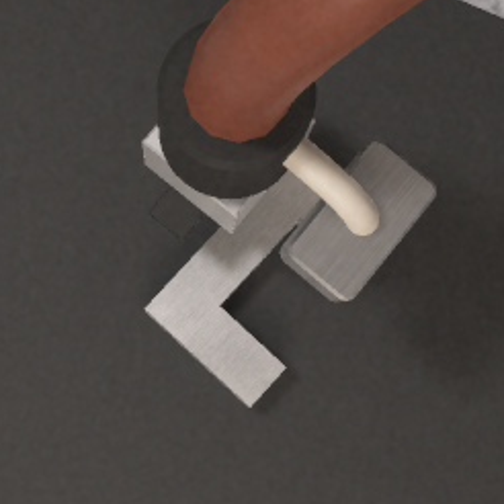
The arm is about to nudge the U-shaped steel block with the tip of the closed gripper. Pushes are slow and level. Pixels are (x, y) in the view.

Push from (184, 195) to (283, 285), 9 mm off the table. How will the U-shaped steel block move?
It slides along with almost no turn.
